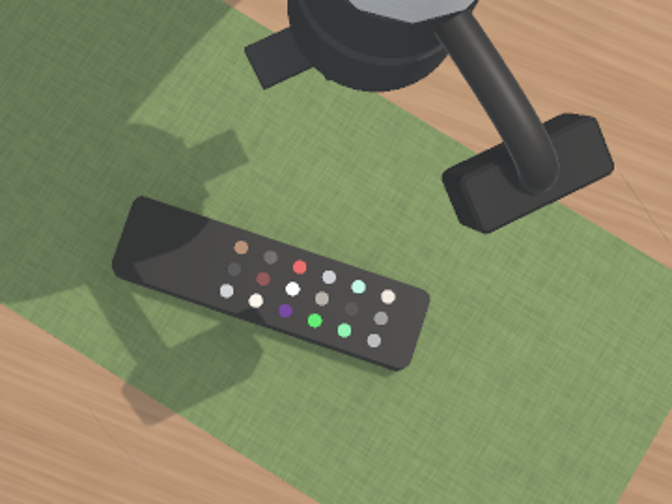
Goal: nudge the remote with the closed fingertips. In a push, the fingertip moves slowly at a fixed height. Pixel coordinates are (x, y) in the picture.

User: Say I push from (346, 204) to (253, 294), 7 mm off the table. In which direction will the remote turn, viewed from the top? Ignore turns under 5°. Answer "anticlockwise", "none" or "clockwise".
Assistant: none
